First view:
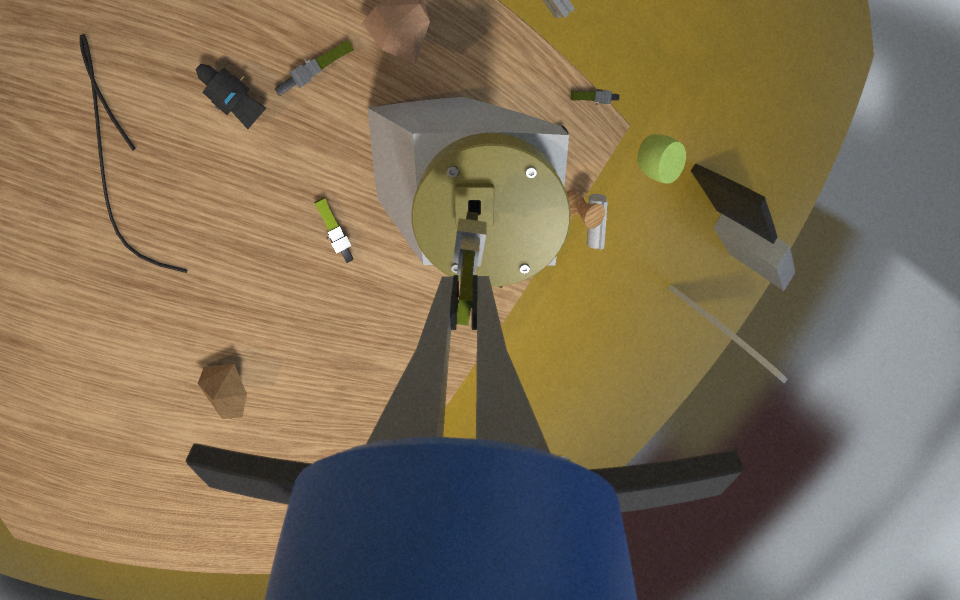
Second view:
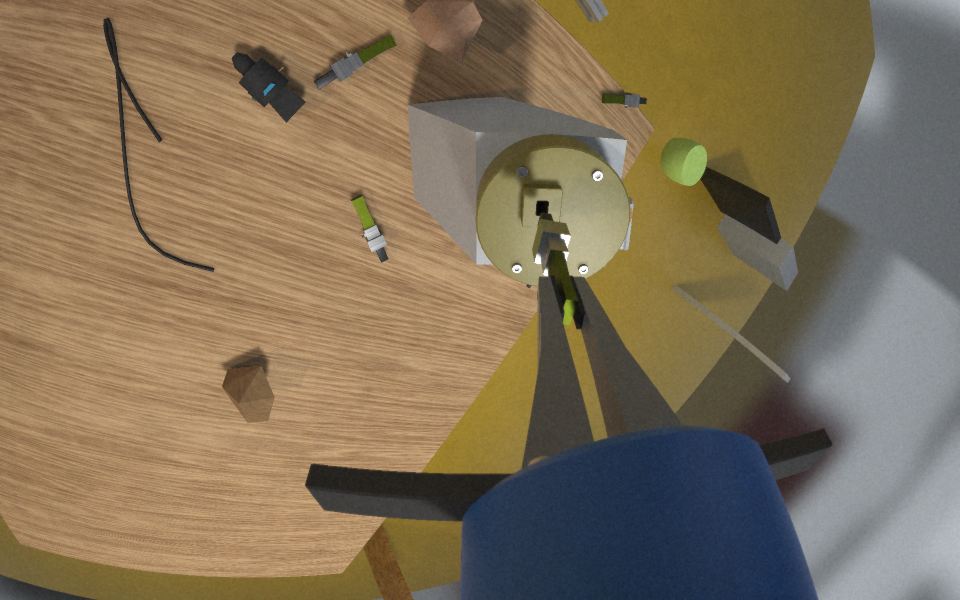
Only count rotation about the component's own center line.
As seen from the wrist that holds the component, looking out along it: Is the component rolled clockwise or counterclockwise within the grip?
clockwise
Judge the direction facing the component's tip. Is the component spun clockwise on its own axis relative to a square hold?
no
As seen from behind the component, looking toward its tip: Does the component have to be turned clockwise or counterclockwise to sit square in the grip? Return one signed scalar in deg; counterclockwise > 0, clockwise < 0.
9
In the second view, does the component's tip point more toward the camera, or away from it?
away
